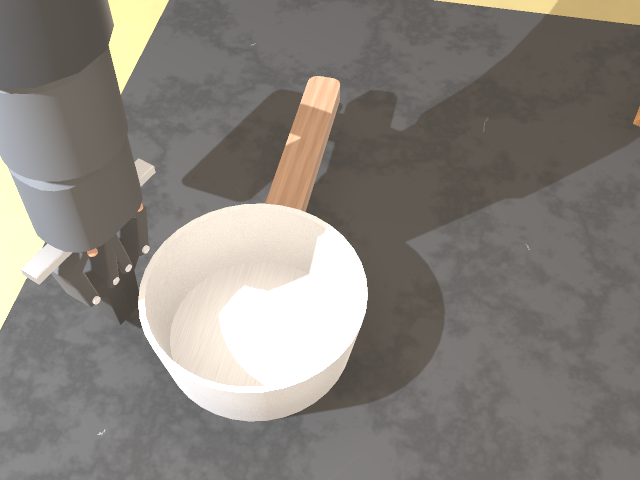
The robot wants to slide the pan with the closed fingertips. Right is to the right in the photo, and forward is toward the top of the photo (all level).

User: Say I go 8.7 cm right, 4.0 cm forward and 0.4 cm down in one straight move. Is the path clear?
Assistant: No.
